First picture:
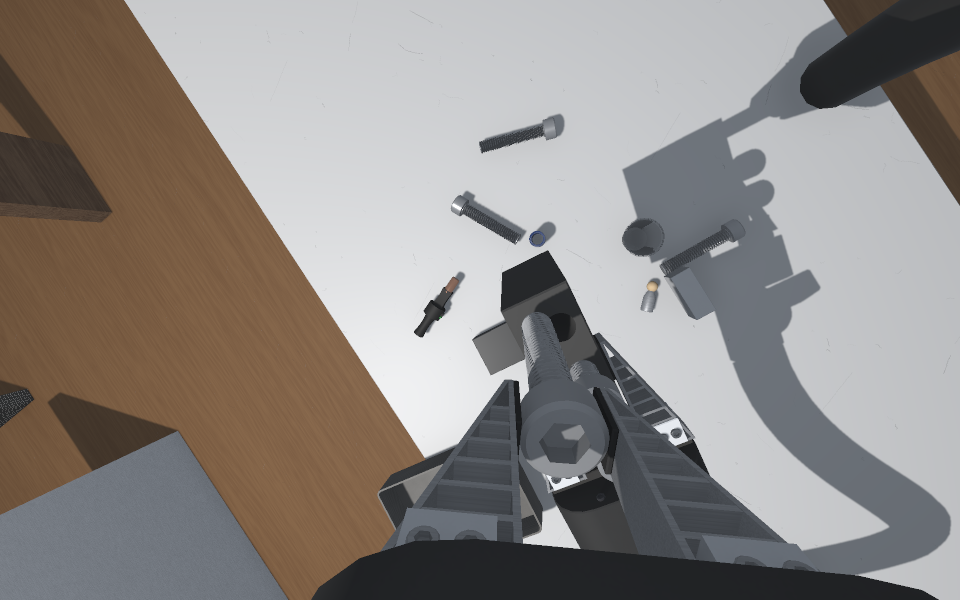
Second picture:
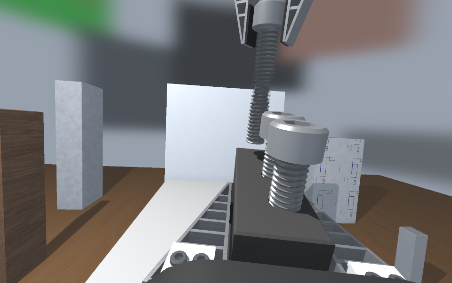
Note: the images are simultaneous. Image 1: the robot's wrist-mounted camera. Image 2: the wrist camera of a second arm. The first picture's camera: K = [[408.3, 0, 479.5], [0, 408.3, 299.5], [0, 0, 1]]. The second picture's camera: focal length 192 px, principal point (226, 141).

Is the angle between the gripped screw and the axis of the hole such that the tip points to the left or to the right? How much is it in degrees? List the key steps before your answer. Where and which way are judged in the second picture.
Tip at (254, 141)
50 mm back along its center line: (263, 78)
If it were straight, that would be at (262, 78)
The difference has a component of 0.6 px to the right
At about 1.34 px/mm, that's 0.6 / 1.34 = 0.4 mm
Its rear end leans asin(0.4 / 50) = 0° that way
Final answer: 0°
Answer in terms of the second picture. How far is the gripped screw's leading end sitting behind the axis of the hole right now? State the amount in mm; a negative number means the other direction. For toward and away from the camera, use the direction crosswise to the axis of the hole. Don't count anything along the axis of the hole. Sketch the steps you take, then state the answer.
The second picture: tip at (254, 141), hole at (267, 158)
The first picture: tip at (536, 326), hole at (560, 327)
Let g be the gap along the axis, d the offset away from the second picture's camera, and s the offset to the right in the second picture
s ≈ -11.4 mm
In the second picture it looks 11.9 mm out along the axis: 0.94 g + 0.34 d + 0.01 s = 11.9
In the first picture it looks -4.6 mm out along the axis: 0.36 g - 0.93 d + 0.06 s = -4.6
Solving: g = 9.9 mm, d = 8.0 mm
Final answer: 8.0
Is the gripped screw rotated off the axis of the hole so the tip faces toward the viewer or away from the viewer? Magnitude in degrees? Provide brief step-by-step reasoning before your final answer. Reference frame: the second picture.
If it were straight, the gripped screw would be seen about 74° from end-on
It's seen about 75° from end-on
Its rear end leans 75 - 74 = 1° away from the viewer, so its tip points toward the viewer
Final answer: toward, 1°
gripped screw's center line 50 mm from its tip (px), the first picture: (547, 368)
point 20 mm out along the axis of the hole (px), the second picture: (270, 133)
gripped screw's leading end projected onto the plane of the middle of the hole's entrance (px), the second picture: (253, 153)
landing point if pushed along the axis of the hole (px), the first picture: (535, 320)
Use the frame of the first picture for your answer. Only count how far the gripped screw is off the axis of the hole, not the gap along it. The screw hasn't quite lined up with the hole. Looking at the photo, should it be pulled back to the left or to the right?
It should be pulled back to the right.
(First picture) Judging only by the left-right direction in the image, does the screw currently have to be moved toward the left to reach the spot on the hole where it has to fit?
No
